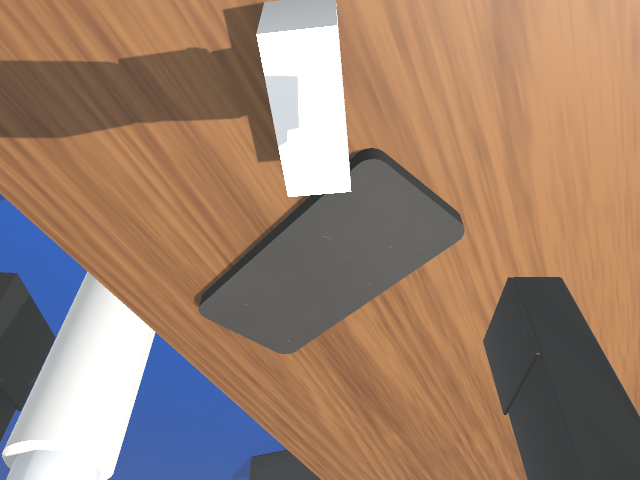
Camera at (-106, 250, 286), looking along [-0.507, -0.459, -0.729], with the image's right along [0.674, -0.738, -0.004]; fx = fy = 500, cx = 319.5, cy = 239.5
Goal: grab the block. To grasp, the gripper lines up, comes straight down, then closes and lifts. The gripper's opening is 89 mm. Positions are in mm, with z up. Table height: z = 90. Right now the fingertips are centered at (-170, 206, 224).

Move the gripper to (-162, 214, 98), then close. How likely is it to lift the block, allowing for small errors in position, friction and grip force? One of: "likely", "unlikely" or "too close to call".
likely

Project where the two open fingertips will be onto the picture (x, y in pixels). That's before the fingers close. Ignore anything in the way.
(168, 14) and (413, 17)

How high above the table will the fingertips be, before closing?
8 mm

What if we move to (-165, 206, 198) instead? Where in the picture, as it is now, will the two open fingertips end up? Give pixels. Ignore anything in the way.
(94, 206) and (484, 210)
